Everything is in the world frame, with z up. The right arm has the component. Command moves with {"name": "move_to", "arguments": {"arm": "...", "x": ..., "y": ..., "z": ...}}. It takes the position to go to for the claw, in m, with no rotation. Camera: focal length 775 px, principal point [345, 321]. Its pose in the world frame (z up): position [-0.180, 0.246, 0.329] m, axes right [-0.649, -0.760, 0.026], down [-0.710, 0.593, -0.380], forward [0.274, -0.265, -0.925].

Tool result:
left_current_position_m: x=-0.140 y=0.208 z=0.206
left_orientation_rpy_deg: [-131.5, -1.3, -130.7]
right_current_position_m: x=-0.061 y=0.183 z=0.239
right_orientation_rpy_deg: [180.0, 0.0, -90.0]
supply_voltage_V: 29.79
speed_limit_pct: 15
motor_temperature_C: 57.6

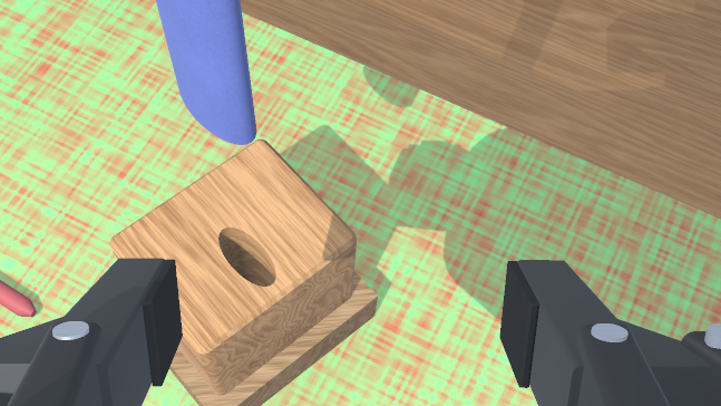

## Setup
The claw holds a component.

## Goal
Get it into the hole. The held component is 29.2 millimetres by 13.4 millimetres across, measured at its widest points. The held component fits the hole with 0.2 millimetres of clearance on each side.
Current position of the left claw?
x=-0.140 y=0.208 z=0.206
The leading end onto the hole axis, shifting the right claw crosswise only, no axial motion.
{"name": "move_to", "arguments": {"arm": "right", "x": -0.061, "y": 0.183, "z": 0.239}}
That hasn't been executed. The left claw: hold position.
{"name": "move_to", "arguments": {"arm": "left", "x": -0.140, "y": 0.208, "z": 0.206}}
